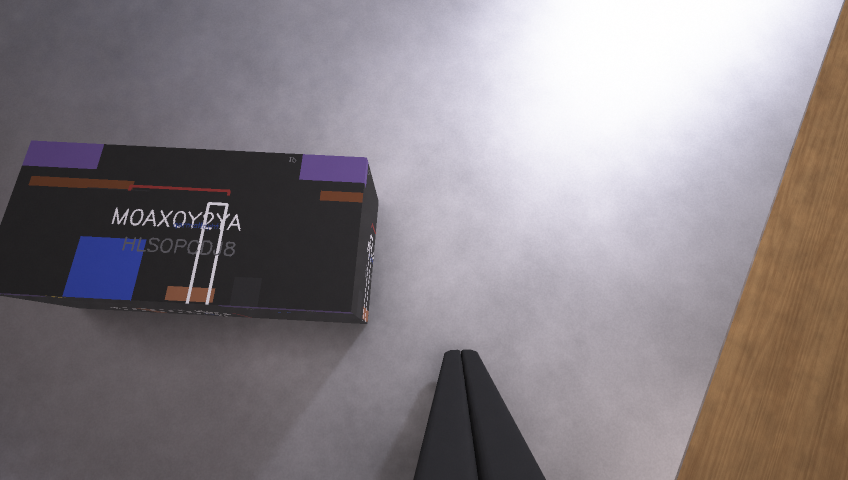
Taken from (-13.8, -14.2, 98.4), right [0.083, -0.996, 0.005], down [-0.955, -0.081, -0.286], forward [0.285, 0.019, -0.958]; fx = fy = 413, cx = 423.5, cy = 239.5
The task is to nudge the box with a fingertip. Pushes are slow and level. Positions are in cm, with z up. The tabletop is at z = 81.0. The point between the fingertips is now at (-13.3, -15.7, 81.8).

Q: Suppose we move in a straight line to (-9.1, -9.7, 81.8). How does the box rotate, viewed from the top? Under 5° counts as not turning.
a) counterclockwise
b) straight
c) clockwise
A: a

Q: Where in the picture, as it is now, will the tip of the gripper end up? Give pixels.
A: (324, 237)
